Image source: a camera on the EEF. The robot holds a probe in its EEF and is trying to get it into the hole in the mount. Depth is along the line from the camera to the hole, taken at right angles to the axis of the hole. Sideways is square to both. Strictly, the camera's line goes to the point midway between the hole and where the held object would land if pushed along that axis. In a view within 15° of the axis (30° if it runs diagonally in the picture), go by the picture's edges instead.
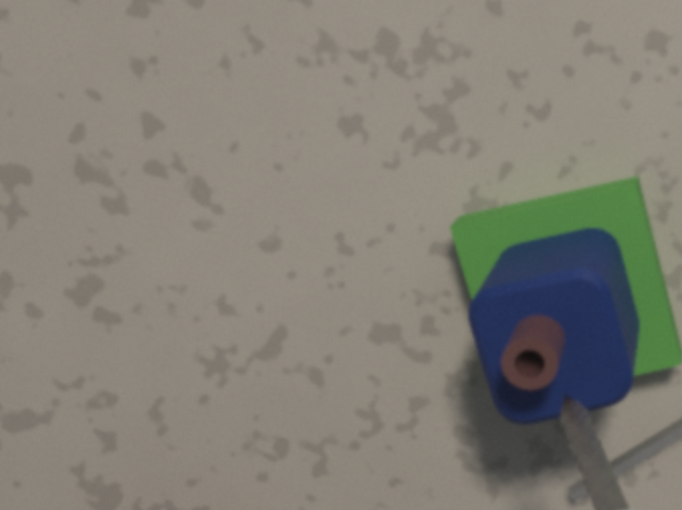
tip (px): [566, 396]
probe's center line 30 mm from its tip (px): [604, 491]
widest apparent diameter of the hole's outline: 30 px
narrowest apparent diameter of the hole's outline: 28 px
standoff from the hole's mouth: 3 mm
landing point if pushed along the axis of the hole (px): [568, 388]
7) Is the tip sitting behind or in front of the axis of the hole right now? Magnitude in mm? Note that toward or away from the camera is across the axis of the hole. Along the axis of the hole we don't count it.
behind, 2 mm
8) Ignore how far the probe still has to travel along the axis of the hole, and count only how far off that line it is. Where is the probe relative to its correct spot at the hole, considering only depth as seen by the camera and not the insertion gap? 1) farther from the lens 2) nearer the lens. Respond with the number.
1
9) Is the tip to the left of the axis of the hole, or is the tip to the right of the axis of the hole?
right
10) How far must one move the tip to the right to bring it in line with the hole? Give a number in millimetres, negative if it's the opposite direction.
-8
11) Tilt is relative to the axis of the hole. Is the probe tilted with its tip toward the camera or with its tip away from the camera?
It's tilted 2° with its tip toward the camera.
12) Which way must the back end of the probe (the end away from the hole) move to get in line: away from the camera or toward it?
Toward it
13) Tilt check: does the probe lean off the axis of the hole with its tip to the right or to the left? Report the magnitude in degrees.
left, 18°
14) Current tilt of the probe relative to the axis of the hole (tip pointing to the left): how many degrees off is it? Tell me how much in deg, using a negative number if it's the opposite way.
+18
